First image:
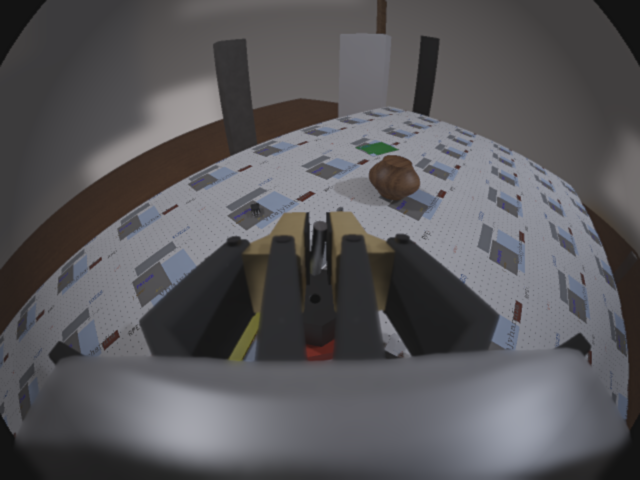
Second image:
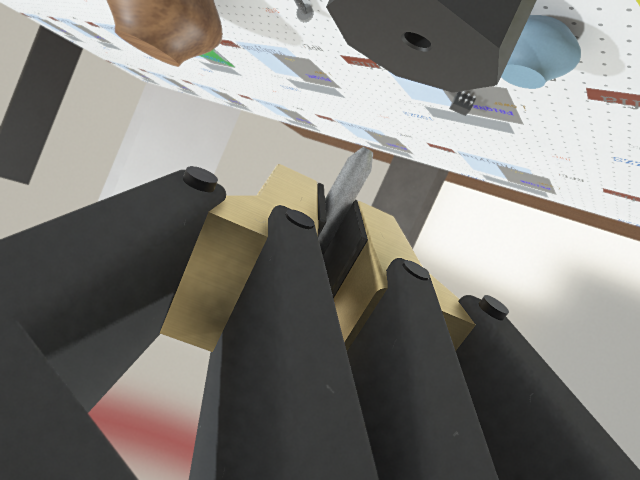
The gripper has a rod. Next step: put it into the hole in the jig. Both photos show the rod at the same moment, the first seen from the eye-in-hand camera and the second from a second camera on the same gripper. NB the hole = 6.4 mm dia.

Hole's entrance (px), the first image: (315, 298)
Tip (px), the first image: (314, 274)
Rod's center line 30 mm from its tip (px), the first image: (320, 229)
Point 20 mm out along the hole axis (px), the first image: (314, 279)
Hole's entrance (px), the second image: (416, 42)
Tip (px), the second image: (367, 150)
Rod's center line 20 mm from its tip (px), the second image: (322, 229)
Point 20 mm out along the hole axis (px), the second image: (378, 126)
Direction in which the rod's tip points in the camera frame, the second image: [0.49, -0.87, -0.05]
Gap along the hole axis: 26.1 mm
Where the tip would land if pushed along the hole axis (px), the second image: (417, 38)
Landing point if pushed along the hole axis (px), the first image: (315, 300)
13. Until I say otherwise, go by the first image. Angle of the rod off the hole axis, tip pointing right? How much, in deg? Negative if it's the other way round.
-5.5
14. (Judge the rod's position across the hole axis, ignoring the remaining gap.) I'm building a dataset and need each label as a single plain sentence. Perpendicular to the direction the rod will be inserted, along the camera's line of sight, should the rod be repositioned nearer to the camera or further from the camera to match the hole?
It should be repositioned further from the camera.
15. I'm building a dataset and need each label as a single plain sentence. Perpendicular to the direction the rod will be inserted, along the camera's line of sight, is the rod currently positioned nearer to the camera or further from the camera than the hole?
It is positioned nearer to the camera.
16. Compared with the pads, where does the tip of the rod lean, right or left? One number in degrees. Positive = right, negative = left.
-5.5
